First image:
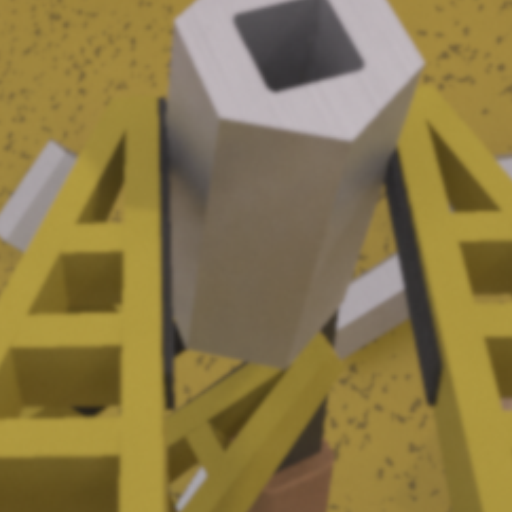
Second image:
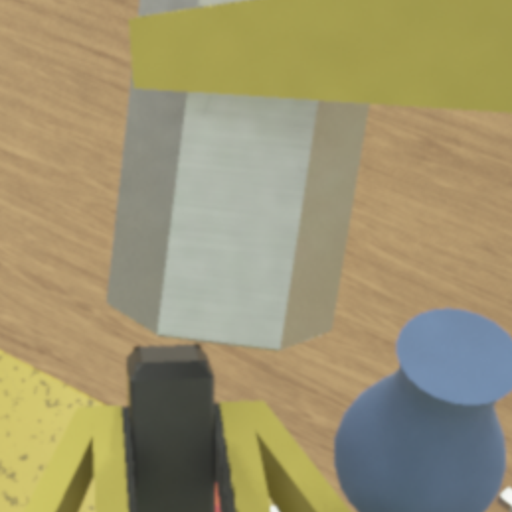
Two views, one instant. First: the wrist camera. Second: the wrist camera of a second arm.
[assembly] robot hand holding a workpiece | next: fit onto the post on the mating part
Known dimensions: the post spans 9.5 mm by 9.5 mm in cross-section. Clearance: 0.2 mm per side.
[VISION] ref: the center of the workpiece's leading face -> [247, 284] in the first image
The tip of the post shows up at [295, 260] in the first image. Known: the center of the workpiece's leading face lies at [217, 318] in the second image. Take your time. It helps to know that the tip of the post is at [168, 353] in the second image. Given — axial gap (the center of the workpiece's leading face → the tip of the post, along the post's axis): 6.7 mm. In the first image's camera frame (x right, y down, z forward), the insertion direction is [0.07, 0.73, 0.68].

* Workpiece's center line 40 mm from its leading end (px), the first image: [287, 92]
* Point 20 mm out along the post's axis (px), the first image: [303, 161]
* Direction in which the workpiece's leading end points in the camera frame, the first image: [0.00, 0.64, 0.77]
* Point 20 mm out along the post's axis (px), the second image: [165, 180]
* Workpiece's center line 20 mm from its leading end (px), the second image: [243, 128]
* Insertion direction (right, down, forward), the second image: [0.05, 0.96, 0.27]
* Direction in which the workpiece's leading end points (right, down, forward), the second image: [-0.09, 0.96, 0.27]
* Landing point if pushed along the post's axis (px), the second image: [217, 378]
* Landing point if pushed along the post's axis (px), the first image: [246, 315]
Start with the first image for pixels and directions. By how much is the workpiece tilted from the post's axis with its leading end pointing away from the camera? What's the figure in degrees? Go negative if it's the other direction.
6
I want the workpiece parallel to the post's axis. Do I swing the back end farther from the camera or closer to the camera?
Farther
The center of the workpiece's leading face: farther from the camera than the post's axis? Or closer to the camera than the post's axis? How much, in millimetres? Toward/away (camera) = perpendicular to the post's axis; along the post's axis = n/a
Closer, 9.1 mm
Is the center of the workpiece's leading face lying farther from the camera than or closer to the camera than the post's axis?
Closer
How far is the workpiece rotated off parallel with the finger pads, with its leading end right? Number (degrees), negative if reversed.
-5
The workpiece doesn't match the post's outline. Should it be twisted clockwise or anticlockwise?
anticlockwise
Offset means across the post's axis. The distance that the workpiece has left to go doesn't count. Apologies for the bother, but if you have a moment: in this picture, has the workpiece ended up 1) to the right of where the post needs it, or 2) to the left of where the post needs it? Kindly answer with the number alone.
2
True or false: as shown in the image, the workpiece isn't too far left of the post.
False
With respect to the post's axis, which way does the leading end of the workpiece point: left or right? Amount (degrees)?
Left, 5°
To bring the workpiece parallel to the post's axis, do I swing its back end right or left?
Left
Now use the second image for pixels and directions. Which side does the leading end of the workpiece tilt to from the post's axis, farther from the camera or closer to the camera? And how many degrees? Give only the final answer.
Closer, 1°
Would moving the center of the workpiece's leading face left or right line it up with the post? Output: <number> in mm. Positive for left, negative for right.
5.3
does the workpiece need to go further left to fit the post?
yes
